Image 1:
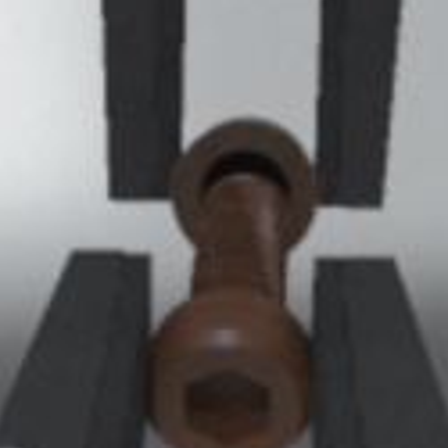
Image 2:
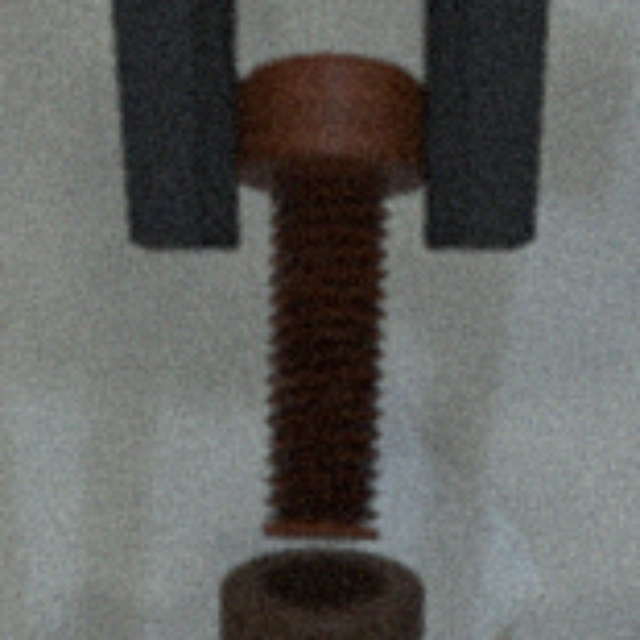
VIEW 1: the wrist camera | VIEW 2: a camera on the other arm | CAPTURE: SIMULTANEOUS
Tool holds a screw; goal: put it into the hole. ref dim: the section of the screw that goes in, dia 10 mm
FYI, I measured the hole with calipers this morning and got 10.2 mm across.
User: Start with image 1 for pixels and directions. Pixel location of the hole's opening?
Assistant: [244, 194]
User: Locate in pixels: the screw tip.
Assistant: [245, 212]
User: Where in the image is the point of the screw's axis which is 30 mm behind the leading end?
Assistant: [231, 366]
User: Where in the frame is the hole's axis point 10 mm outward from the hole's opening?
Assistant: [243, 201]
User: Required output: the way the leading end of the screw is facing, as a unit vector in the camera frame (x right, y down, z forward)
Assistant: [0.02, -0.48, 0.88]
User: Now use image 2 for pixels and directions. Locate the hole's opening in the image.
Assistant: [322, 583]
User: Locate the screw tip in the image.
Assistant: [321, 537]
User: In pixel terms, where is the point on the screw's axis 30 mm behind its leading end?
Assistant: [330, 163]
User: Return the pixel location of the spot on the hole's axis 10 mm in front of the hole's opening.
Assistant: [323, 464]
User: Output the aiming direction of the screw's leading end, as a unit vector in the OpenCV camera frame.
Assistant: [-0.03, 1.00, 0.01]
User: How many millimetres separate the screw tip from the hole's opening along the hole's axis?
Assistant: 3.2 mm
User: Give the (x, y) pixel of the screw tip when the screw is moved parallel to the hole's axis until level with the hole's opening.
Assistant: [320, 575]
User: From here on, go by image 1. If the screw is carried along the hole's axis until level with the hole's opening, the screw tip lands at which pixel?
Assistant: [245, 210]
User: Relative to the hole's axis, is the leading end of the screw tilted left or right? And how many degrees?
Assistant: Right, 1.7°
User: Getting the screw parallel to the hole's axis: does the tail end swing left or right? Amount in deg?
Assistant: Right, 1.7°
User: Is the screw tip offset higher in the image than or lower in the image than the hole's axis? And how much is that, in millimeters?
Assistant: Lower, 1.7 mm
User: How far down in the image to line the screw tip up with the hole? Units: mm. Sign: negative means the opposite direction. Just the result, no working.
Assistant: -1.7
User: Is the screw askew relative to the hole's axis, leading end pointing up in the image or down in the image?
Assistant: Up
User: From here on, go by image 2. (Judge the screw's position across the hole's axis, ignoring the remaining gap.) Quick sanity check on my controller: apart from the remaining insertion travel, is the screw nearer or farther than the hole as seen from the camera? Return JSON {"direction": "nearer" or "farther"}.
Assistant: {"direction": "farther"}
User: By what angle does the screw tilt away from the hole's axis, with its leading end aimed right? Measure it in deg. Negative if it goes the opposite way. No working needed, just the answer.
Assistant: -1.1
